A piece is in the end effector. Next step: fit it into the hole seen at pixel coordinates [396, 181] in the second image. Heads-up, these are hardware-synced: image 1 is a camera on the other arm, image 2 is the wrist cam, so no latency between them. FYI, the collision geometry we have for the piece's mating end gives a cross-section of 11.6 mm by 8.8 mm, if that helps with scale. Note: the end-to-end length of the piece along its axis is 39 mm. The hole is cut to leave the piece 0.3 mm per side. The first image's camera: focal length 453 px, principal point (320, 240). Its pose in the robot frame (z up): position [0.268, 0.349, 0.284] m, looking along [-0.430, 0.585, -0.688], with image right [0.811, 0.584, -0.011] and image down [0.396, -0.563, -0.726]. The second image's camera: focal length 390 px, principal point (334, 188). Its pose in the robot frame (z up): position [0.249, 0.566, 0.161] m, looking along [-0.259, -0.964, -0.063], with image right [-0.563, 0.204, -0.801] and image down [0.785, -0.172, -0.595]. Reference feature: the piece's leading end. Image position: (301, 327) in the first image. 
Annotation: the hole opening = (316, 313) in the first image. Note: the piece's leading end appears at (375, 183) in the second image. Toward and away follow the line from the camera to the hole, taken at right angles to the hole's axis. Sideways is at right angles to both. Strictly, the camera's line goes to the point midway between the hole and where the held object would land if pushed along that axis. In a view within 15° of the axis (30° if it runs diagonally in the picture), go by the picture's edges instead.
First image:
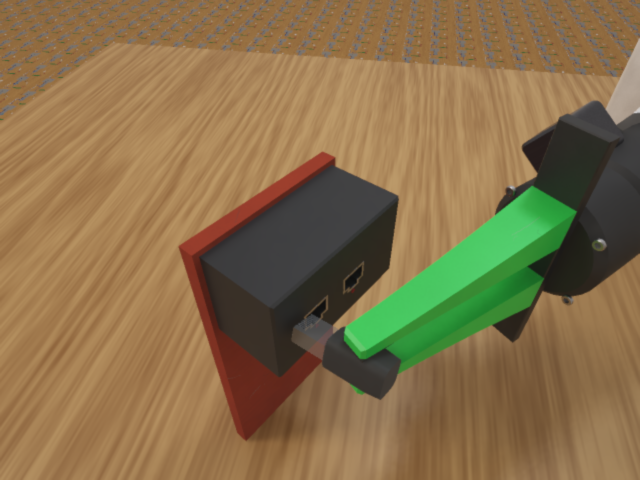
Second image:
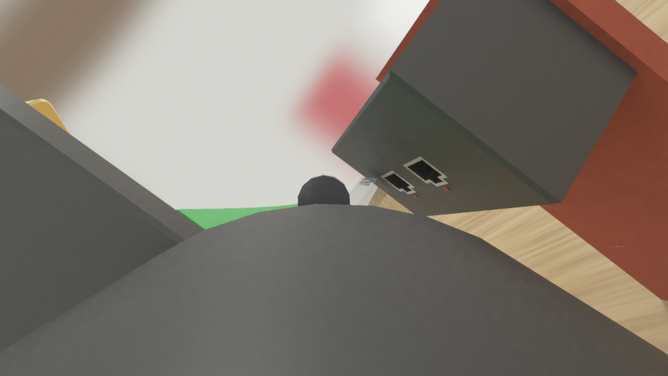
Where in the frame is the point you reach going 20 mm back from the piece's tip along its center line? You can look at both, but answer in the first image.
(344, 352)

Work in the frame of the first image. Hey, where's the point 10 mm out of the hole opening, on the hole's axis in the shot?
(335, 326)

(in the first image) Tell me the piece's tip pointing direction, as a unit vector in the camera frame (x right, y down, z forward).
[-0.80, -0.37, 0.48]

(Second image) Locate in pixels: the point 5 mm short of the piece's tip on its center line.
(367, 193)

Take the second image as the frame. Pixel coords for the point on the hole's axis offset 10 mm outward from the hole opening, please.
(381, 204)

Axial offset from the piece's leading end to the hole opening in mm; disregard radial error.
2.2 mm

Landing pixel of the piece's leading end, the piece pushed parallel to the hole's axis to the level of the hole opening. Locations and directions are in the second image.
(378, 178)

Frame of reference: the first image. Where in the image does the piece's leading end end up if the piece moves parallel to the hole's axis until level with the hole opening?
(297, 324)

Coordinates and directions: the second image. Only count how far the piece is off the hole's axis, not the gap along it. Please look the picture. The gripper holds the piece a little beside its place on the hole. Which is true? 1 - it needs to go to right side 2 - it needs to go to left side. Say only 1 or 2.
1

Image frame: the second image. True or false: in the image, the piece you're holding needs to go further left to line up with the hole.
False

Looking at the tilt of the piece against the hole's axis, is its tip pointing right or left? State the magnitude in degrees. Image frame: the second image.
3° right

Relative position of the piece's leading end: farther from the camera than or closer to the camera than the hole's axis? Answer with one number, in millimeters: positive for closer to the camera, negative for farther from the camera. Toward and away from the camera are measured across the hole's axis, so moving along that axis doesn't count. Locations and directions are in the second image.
-10.4

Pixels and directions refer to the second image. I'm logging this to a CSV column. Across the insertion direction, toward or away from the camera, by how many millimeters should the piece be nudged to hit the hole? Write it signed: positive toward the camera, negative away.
10.4

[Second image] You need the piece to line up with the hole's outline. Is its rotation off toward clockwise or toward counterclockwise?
It's off toward clockwise.

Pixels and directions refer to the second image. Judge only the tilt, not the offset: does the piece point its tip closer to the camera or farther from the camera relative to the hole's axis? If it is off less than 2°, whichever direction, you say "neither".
farther

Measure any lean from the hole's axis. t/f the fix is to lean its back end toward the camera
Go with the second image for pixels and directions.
false

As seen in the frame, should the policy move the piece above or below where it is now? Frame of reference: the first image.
Above

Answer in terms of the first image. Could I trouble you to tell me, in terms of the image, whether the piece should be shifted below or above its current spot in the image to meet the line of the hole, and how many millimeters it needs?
Above, 7.8 mm
